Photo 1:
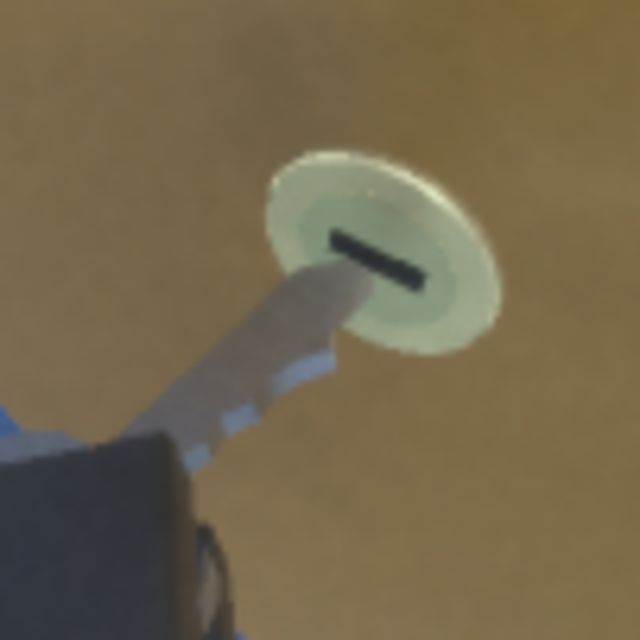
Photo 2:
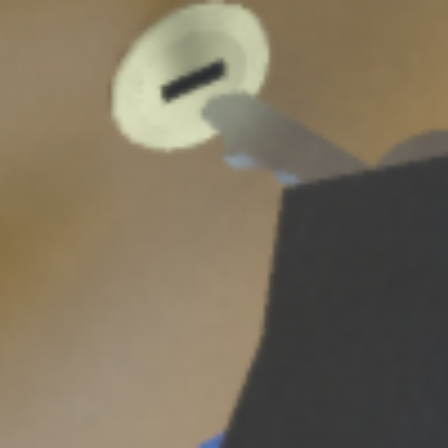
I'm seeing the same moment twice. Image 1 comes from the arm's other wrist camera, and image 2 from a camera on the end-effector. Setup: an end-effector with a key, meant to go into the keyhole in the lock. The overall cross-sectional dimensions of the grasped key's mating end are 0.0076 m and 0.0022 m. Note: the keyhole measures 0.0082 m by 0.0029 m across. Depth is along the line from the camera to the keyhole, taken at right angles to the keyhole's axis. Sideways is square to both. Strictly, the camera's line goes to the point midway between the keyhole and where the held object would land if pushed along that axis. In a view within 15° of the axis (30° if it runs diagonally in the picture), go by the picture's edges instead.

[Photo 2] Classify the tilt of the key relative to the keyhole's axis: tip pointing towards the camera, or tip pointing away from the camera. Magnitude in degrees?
3 deg away

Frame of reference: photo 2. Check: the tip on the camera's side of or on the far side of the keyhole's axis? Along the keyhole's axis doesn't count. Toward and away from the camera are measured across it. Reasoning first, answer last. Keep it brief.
Photo 2: tip at [209, 109], keyhole at [193, 80]
Photo 1: tip at [361, 273], keyhole at [376, 260]
Let g be the gap along the axis, d the offset away from photo 2's camera, and s the offset to the right in photo 2
s ≈ -0.7 mm
In photo 2 it looks 3.6 mm out along the axis: 0.71 g + 0.7 d = 3.6
In photo 1 it looks 1.5 mm out along the axis: 0.79 g - 0.52 d + 0.33 s = 1.5
Solving: g = 3.3 mm, d = 1.8 mm
Answer: Far side

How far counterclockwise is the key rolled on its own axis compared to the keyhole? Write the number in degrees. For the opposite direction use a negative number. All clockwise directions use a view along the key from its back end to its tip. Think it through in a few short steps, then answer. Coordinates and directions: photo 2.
Across its tip, its midline runs from [202, 117] to [215, 102]
Matched to the keyhole, that would run from [201, 115] to [216, 104]
So it's rolled about 18° counterclockwise
Answer: 18

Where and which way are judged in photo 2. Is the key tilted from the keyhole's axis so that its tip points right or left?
Left
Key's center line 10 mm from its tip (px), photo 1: [272, 360]
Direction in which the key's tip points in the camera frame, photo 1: [0.72, -0.62, 0.31]
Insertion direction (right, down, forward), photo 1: [0.56, -0.66, 0.50]
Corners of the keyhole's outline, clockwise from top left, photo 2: [159, 86], [224, 57], [227, 76], [163, 104]
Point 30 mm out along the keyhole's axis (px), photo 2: [331, 254]
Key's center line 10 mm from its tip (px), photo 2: [265, 146]
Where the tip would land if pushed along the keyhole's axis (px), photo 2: [196, 93]
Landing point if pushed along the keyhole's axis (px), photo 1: [381, 245]
